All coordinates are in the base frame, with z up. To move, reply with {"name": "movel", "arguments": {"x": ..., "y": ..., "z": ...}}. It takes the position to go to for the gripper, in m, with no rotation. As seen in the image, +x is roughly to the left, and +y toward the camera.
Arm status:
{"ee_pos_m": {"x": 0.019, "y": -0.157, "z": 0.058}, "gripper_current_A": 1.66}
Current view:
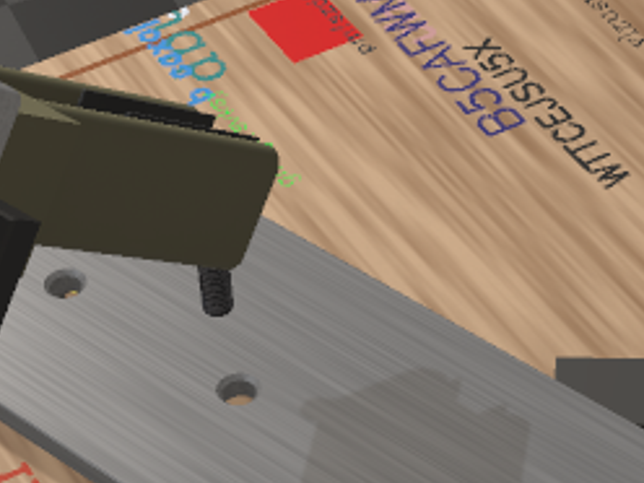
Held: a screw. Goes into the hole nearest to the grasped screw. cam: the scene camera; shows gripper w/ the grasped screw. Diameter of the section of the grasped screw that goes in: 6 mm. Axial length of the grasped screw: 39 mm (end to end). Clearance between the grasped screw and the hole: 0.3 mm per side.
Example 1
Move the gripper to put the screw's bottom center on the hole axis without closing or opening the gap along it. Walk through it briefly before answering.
Now at {"x": 0.019, "y": -0.157, "z": 0.058}
Move by {"x": -0.003, "y": -0.004, "z": 0.000}
x: 0.019 - 0.003 = 0.016
y: -0.157 - 0.004 = -0.161
z: 0.058 + 0.000 = 0.058
Answer: {"name": "movel", "arguments": {"x": 0.016, "y": -0.161, "z": 0.058}}
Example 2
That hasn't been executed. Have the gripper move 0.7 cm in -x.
{"name": "movel", "arguments": {"x": 0.012, "y": -0.157, "z": 0.058}}
